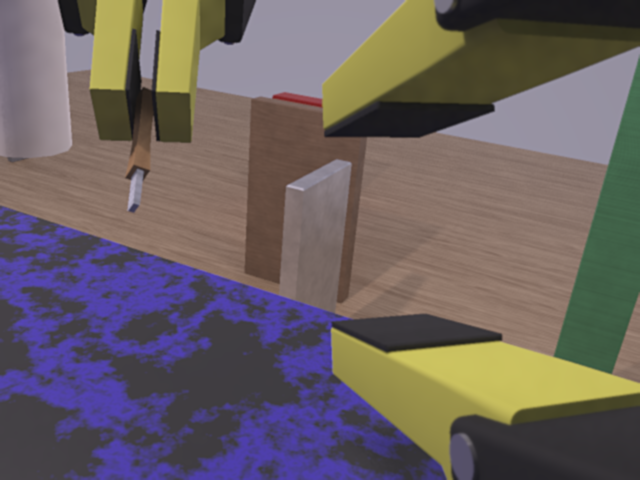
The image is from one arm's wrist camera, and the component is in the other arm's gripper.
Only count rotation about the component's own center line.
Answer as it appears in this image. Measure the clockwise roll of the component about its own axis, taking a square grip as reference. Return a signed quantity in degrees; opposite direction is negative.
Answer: 27
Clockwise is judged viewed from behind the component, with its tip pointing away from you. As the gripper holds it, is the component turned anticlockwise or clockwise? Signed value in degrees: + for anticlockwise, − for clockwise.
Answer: 27
